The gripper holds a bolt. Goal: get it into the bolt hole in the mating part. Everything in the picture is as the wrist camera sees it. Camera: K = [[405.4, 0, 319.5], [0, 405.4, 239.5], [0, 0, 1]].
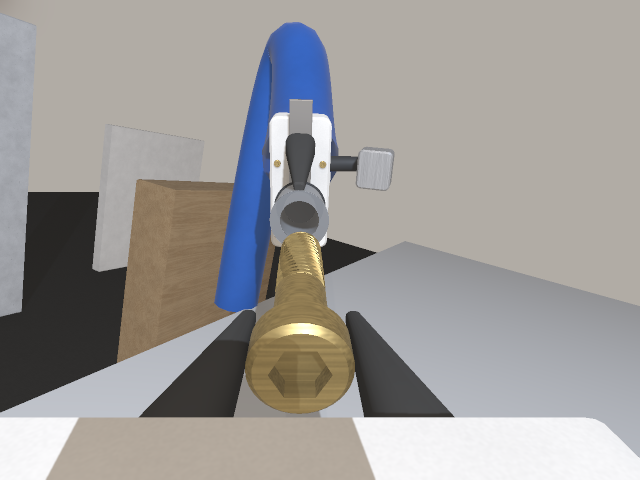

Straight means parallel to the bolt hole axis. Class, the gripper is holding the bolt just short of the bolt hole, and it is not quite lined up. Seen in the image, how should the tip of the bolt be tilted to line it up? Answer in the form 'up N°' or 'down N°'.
down 9°
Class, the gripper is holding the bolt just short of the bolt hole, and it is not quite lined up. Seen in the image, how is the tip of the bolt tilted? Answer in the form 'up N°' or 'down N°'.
up 9°
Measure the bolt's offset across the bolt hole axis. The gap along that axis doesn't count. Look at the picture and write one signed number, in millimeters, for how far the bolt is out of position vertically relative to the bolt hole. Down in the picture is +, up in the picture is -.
+11 mm
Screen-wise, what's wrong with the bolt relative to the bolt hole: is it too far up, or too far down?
It's too far down on the screen.
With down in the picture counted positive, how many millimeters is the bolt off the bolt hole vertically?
11 mm
